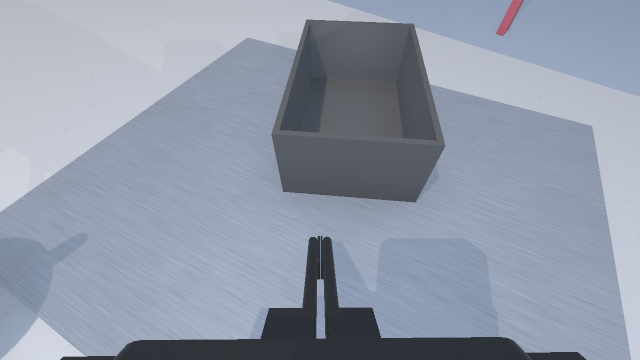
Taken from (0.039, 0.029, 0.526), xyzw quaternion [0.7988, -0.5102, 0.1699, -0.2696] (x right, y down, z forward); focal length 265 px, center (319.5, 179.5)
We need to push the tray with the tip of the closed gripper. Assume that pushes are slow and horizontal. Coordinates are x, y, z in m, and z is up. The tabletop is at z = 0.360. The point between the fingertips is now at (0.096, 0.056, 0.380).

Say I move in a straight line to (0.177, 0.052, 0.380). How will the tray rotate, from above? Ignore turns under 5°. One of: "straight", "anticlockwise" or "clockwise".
anticlockwise

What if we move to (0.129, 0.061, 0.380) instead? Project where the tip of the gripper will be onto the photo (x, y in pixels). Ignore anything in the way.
(334, 198)

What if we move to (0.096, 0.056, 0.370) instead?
(320, 250)

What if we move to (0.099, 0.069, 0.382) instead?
(303, 230)

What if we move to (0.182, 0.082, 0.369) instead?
(336, 147)

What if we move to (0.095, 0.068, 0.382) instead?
(301, 236)

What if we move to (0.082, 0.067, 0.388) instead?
(291, 252)
